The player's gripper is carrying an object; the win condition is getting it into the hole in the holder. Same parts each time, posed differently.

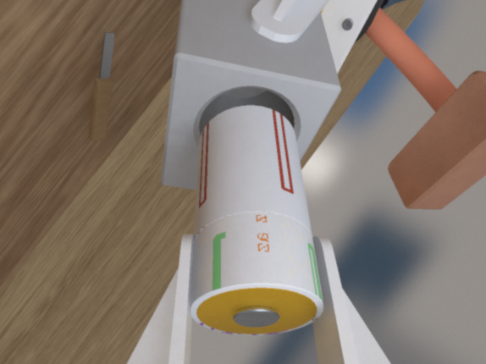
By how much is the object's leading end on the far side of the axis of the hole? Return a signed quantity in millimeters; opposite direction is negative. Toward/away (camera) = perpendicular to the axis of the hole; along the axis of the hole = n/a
-0.1

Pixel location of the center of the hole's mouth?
(246, 133)

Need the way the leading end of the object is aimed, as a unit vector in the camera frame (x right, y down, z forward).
[0.00, -0.83, 0.56]

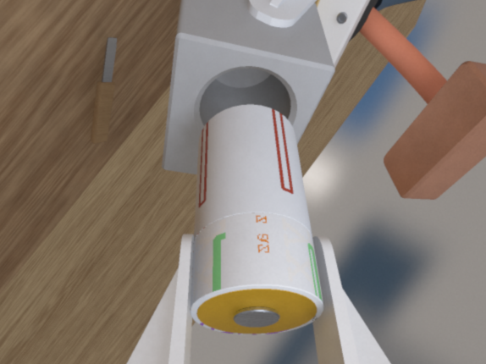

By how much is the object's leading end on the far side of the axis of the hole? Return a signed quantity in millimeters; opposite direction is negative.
0.0

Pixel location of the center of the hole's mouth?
(245, 114)

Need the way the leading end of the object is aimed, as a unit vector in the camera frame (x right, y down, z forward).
[0.00, -0.84, 0.55]

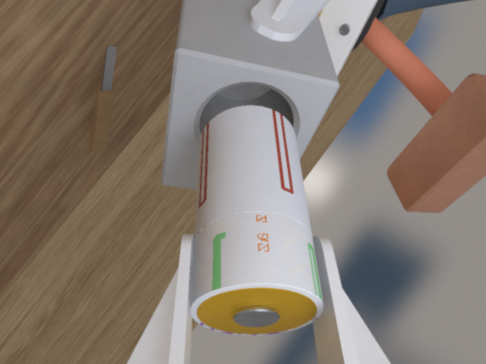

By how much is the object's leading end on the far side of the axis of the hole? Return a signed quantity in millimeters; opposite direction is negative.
0.0

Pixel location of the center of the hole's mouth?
(246, 130)

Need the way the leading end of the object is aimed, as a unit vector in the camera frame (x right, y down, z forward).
[0.00, -0.83, 0.56]

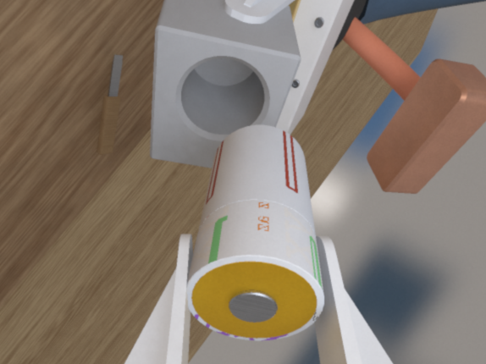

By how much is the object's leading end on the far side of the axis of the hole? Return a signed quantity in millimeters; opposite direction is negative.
6.6

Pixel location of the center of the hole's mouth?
(222, 103)

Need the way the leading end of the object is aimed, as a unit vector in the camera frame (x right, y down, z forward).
[0.10, -0.68, 0.73]

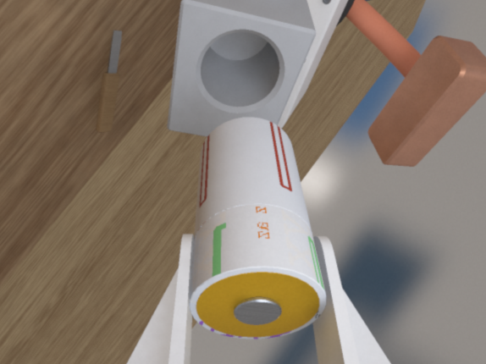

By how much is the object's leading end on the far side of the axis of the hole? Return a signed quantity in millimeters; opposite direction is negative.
2.5

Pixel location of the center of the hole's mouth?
(240, 75)

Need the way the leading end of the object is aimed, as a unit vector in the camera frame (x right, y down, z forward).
[0.00, -0.74, 0.67]

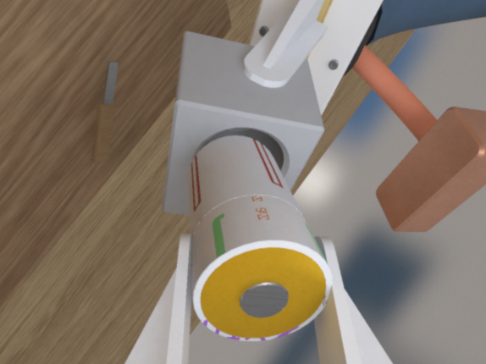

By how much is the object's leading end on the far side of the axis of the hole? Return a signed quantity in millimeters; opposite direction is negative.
-2.4

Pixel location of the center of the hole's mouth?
(240, 166)

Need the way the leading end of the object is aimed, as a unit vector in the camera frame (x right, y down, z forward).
[-0.09, -0.59, 0.80]

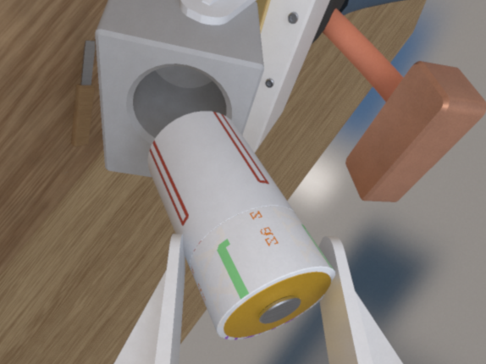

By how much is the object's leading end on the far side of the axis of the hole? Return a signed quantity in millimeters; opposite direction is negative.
2.2

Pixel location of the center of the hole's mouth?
(179, 114)

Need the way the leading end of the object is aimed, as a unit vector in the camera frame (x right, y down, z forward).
[-0.38, -0.76, 0.53]

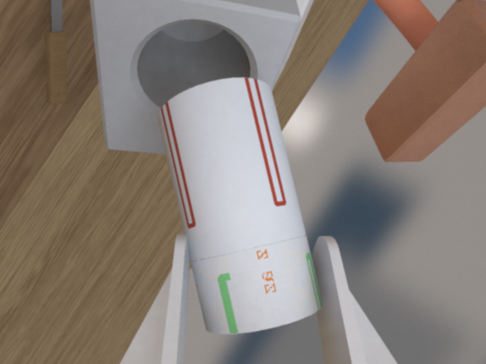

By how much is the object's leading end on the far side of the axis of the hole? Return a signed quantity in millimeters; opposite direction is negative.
-0.2

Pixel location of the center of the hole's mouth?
(194, 81)

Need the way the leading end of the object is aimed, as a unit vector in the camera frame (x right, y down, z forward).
[-0.23, -0.97, 0.03]
